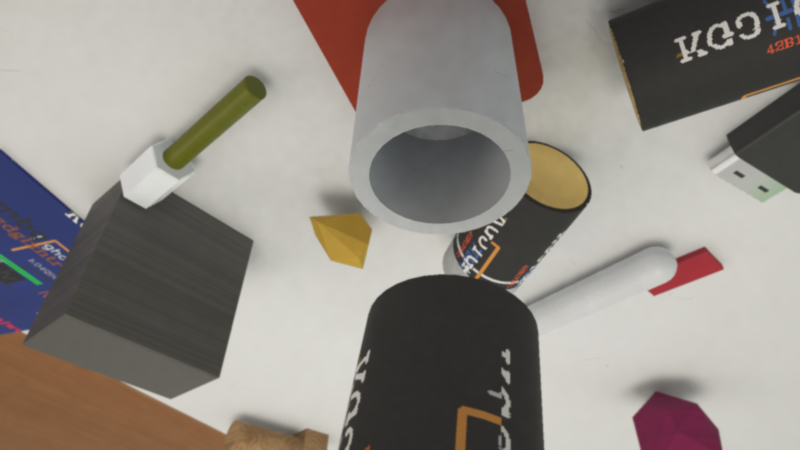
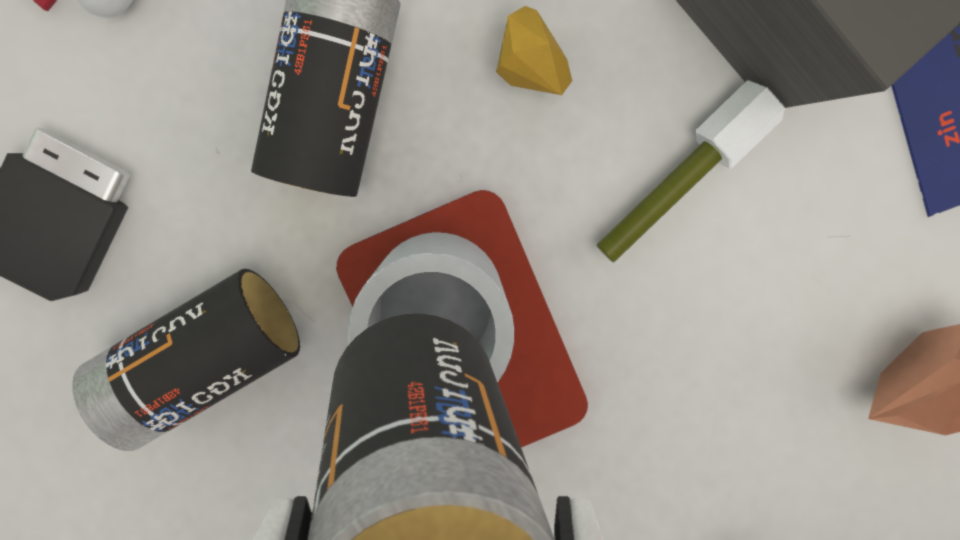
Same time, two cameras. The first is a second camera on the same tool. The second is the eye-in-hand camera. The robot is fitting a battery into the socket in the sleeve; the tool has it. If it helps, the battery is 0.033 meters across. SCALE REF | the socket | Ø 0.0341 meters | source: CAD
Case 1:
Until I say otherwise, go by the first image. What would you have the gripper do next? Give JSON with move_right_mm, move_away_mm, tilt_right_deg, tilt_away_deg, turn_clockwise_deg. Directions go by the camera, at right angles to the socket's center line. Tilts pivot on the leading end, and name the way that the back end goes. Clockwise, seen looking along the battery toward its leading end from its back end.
{"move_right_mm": -2.0, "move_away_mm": 0.5, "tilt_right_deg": 5, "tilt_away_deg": 8, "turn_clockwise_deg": 0}
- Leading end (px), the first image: (451, 330)
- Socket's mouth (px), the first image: (439, 178)
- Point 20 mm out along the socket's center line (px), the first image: (440, 244)
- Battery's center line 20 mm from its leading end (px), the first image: (443, 426)
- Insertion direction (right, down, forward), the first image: [0.03, -0.77, 0.64]
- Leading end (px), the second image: (414, 388)
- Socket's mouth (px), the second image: (431, 335)
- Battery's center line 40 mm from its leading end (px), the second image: (426, 507)
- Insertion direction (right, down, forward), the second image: [-0.04, -0.15, 0.99]
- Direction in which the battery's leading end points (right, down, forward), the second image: [-0.14, -0.28, 0.95]
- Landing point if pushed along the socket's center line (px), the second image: (424, 337)
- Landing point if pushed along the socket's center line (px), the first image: (447, 177)

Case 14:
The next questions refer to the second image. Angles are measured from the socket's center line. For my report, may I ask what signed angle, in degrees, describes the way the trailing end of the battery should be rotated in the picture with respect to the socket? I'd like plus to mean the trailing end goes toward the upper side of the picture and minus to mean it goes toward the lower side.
+8°
